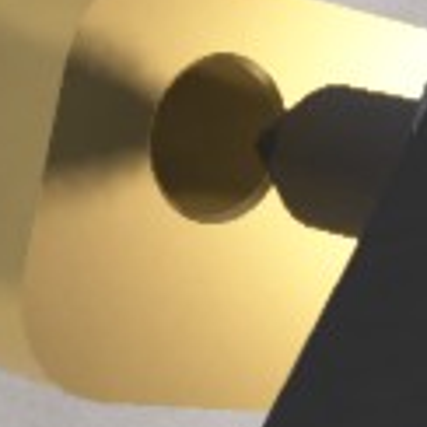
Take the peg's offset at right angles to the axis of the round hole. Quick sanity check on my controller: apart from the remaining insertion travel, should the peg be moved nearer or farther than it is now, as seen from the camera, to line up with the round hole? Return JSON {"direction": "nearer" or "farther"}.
{"direction": "nearer"}

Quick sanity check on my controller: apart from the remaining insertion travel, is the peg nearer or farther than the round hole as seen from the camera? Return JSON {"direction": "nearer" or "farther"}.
{"direction": "farther"}
